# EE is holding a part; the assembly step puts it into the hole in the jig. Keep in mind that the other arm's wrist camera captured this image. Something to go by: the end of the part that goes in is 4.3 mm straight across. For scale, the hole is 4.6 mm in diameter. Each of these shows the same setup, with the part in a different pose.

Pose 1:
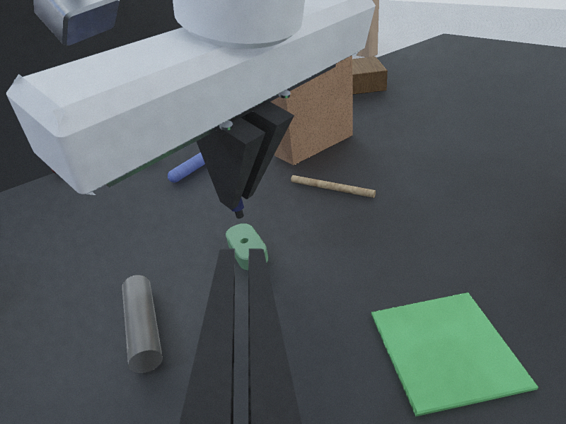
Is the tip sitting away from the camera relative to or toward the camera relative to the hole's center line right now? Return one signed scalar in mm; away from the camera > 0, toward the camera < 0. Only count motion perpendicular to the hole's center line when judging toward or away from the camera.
1.3

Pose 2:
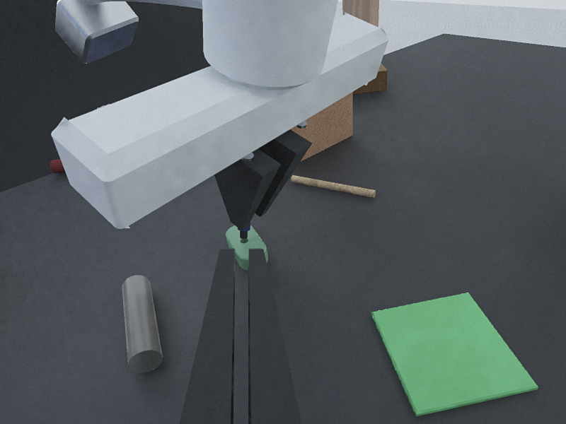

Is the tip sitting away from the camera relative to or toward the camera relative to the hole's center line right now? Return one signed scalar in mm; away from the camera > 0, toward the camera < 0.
-1.2

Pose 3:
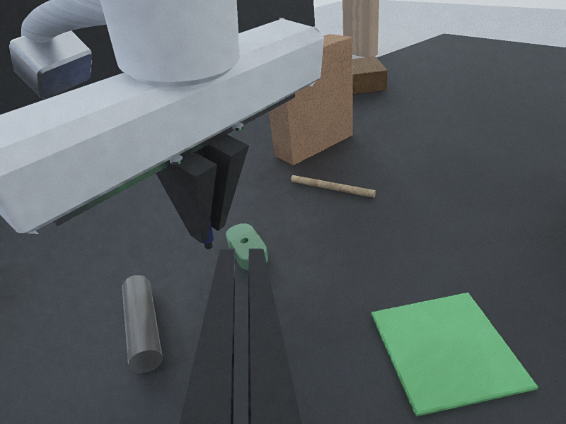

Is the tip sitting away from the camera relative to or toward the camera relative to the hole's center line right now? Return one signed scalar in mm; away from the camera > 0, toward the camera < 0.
0.0

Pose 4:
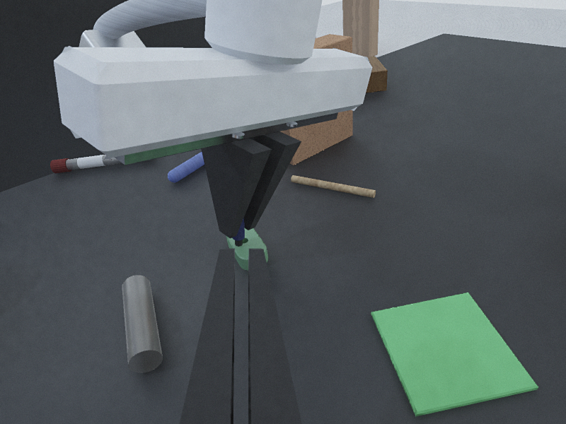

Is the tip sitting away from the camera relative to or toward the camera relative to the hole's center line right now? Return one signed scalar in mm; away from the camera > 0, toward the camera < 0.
-3.0

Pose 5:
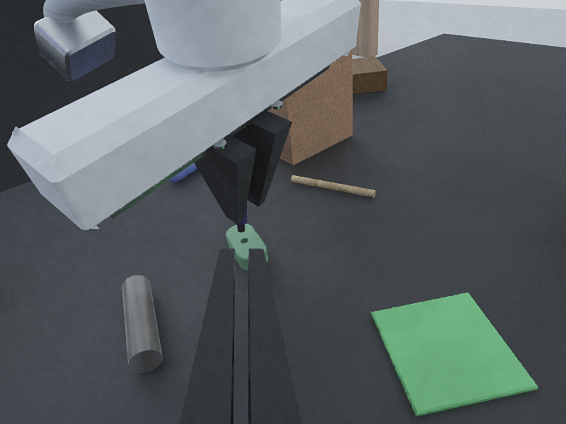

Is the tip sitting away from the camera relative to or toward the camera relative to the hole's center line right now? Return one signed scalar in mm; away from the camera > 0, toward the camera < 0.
-1.2

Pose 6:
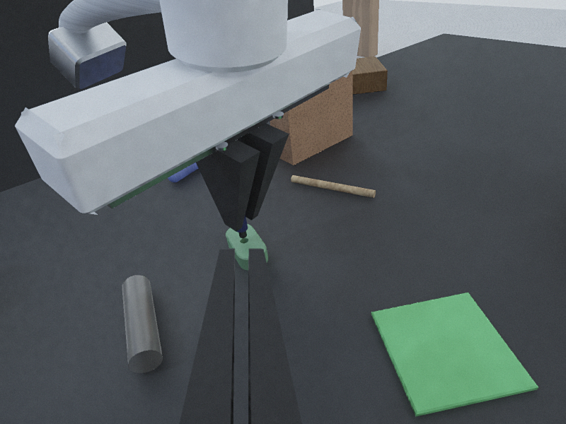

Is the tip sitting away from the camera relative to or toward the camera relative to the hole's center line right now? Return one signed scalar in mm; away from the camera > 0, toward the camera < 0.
0.0

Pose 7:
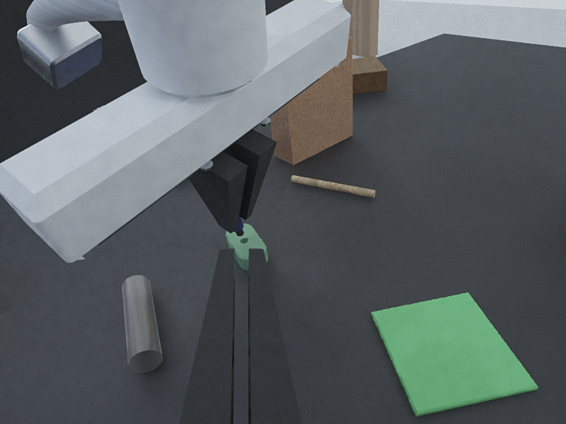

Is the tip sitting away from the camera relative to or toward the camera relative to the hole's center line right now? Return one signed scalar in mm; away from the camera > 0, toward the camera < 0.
1.1
